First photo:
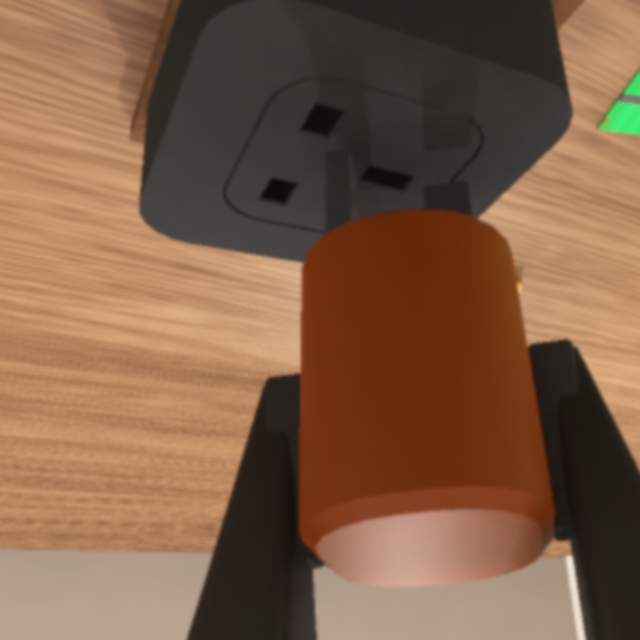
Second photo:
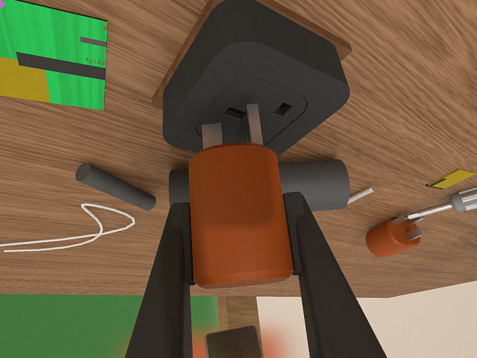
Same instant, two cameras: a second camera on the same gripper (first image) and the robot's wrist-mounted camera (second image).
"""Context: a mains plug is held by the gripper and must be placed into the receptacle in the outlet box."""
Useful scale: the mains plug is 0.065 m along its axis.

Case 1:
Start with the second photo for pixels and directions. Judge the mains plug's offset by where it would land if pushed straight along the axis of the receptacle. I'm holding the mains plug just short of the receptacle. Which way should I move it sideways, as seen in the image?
Right.

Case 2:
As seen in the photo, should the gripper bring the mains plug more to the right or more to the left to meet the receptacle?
It should bring it more to the right.

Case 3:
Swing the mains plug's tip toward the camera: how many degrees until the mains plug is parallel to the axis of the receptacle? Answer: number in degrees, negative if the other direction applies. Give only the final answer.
-7

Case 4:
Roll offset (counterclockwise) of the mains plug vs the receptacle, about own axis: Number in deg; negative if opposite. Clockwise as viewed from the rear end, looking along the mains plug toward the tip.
35

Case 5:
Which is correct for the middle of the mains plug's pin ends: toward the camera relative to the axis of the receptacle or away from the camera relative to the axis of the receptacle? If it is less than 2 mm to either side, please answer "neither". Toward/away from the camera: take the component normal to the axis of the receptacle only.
Toward

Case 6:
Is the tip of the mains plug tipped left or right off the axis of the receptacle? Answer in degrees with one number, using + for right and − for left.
1
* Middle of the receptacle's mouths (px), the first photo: (349, 170)
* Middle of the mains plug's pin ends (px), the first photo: (405, 194)
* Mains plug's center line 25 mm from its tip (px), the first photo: (414, 311)
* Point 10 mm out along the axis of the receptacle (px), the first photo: (351, 218)
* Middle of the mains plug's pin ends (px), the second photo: (229, 123)
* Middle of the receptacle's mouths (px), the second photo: (250, 118)
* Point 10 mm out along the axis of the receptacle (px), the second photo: (253, 137)
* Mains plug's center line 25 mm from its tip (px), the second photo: (234, 178)
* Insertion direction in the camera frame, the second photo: [-0.10, -0.88, 0.46]
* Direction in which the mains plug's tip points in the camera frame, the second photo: [-0.09, -0.93, 0.35]
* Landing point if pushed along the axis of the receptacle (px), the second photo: (228, 115)
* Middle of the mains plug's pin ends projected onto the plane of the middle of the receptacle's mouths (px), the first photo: (403, 175)
